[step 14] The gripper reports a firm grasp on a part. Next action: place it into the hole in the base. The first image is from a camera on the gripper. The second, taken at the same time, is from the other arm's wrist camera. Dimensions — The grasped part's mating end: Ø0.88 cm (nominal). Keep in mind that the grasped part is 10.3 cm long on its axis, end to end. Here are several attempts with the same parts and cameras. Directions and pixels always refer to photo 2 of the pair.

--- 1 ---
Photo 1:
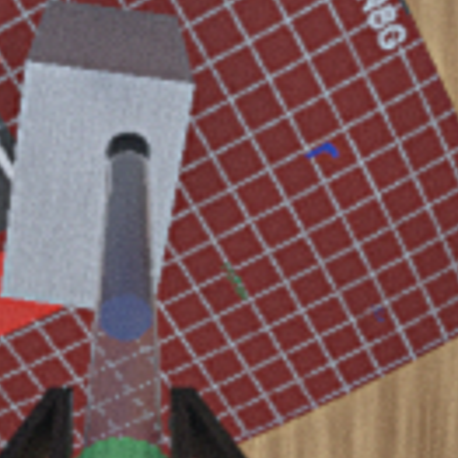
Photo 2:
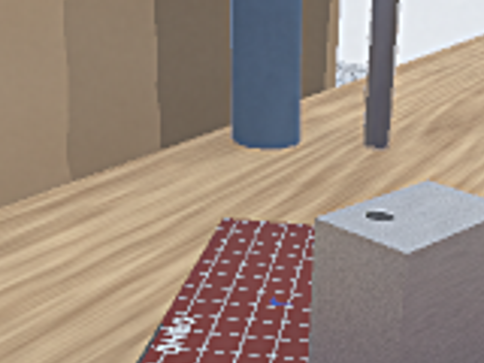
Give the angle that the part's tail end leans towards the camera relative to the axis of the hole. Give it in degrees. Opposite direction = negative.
2.2
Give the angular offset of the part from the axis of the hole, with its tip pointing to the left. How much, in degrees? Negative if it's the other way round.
-0.6
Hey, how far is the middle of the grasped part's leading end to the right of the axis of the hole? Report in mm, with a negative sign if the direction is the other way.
-3
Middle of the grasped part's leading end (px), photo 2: [376, 146]
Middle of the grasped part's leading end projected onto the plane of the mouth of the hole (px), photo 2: [370, 220]

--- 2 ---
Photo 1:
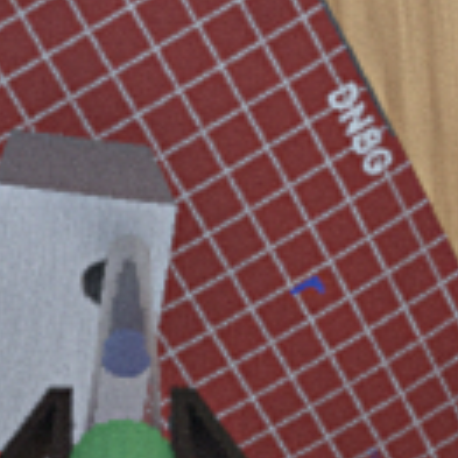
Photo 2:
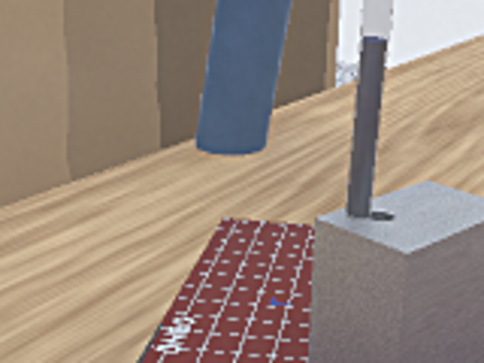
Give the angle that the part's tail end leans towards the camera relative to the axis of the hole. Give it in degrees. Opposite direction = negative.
5.2
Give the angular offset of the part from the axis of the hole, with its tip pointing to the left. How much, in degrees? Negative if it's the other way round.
1.5
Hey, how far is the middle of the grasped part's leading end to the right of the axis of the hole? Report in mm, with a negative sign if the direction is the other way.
-7
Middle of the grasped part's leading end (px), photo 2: [357, 215]
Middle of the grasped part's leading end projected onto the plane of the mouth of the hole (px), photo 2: [357, 216]

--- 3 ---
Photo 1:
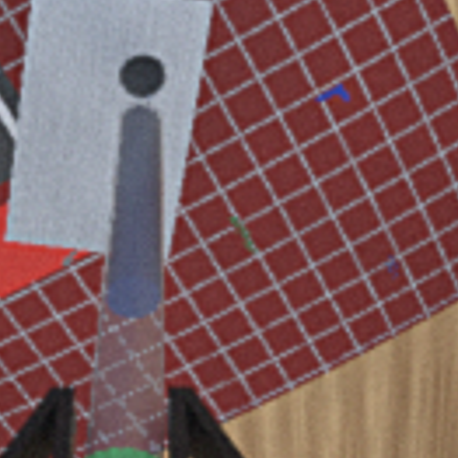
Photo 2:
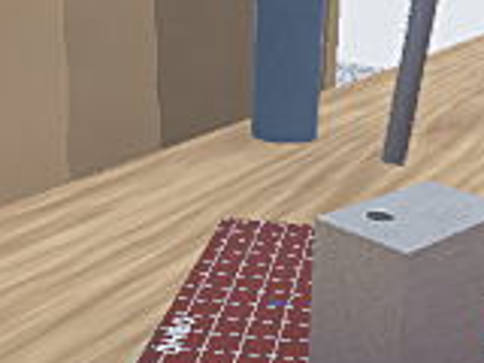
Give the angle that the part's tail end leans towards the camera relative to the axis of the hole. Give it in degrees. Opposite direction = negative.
-2.7
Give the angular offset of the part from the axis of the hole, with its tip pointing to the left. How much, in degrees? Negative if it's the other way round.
6.2
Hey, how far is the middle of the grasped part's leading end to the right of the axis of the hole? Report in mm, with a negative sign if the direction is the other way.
3
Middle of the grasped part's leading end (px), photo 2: [393, 162]
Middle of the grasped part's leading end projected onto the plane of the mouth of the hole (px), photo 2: [388, 214]

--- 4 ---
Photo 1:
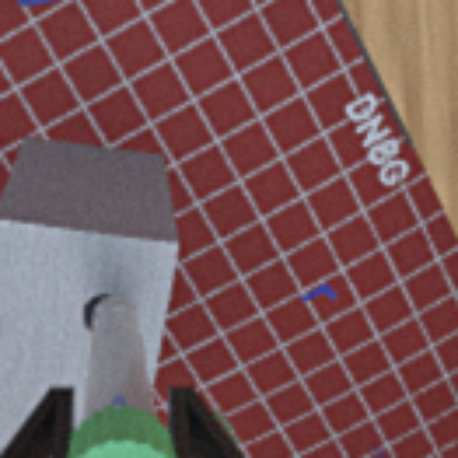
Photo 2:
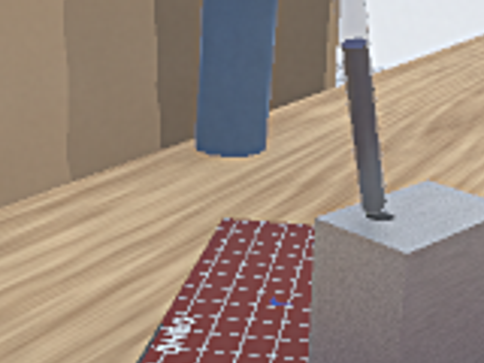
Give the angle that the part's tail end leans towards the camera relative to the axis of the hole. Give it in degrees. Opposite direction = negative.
15.0
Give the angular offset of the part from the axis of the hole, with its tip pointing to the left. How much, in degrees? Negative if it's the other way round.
-9.1
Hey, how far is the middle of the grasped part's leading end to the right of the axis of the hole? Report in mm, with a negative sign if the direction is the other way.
-2
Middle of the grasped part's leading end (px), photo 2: [374, 208]
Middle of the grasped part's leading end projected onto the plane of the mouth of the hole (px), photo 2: [373, 215]
